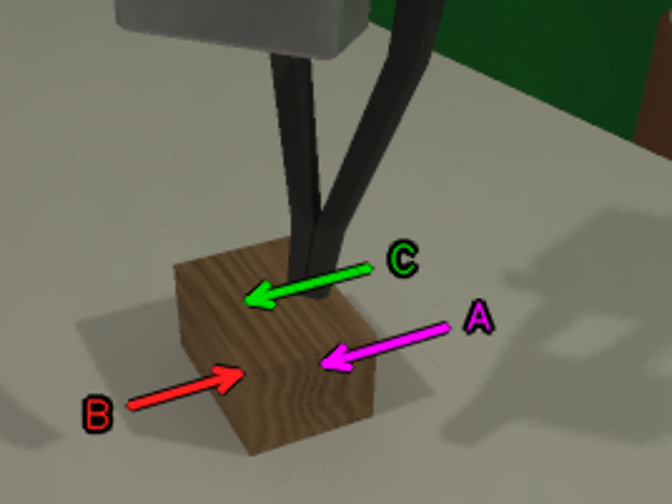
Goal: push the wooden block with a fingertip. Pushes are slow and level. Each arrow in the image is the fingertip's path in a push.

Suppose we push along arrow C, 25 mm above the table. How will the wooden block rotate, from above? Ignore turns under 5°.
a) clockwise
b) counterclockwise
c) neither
b
